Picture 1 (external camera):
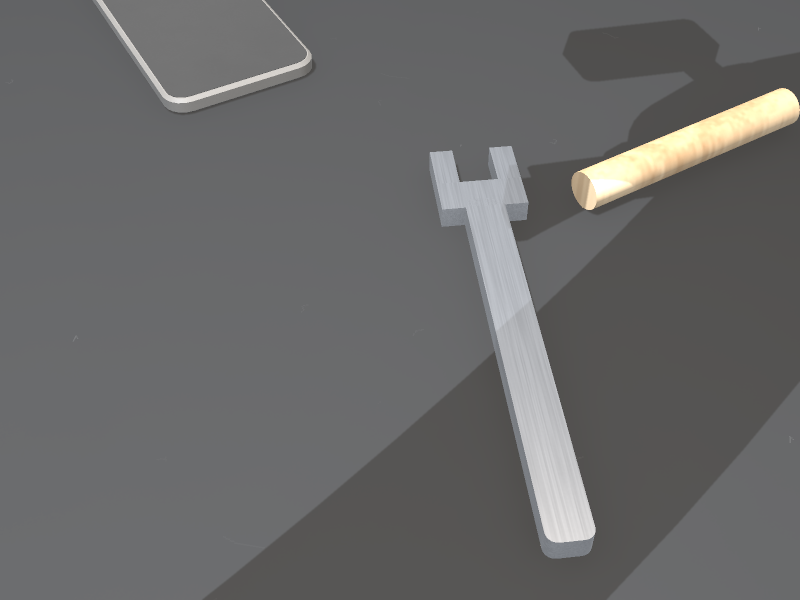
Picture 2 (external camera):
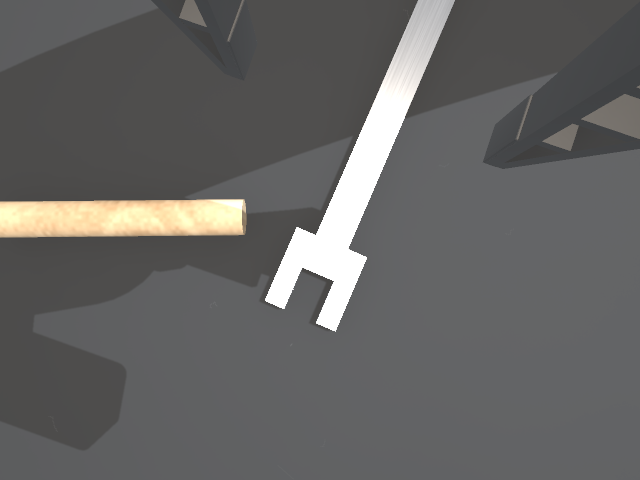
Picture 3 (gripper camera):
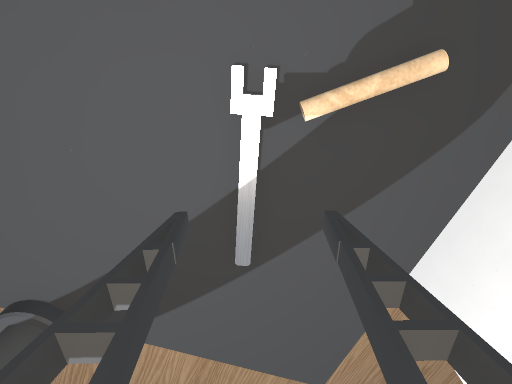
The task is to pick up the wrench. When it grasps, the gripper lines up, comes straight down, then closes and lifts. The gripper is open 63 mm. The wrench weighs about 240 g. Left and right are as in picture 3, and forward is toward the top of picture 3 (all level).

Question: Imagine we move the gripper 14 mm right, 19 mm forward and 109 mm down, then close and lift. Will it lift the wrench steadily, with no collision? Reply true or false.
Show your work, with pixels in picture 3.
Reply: Open fingertips: [233, 130] and [313, 129]
Their height above the table: 18 mm
Way in: clear.
Between the pads: nothing. They close 9 mm short of it.
Answer: false
